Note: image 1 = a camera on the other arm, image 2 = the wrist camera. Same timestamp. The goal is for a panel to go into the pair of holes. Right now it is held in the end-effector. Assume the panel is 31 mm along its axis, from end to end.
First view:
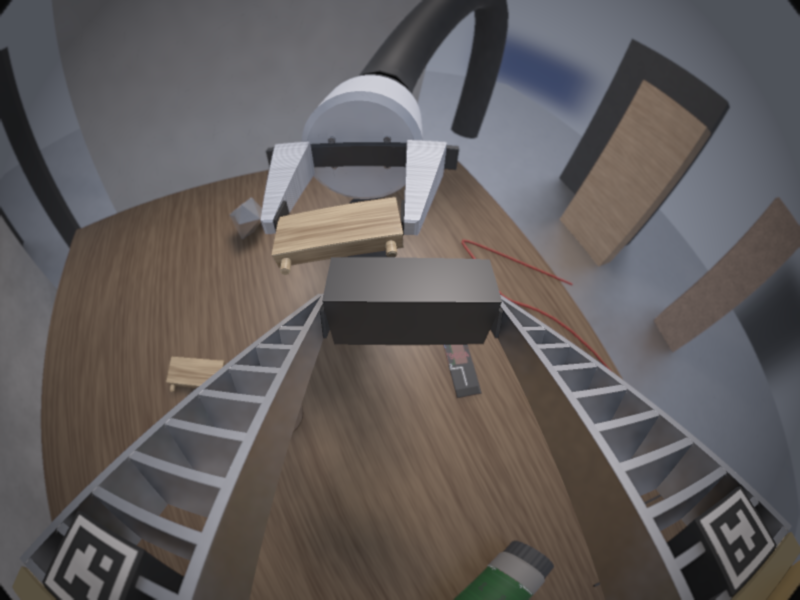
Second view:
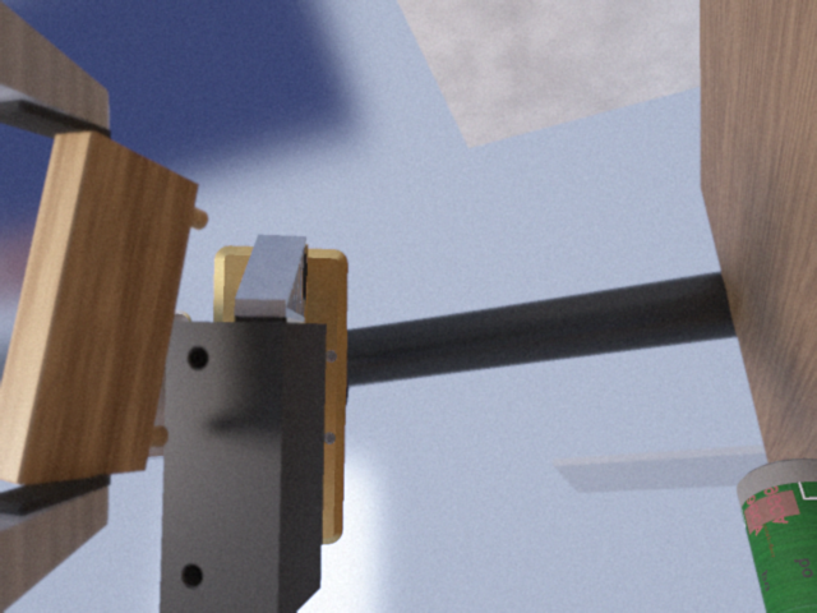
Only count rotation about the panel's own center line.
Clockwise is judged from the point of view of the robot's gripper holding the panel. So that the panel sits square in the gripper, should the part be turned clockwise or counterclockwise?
Counterclockwise

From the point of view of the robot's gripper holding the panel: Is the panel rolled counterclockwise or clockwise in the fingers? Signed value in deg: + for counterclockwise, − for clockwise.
-5
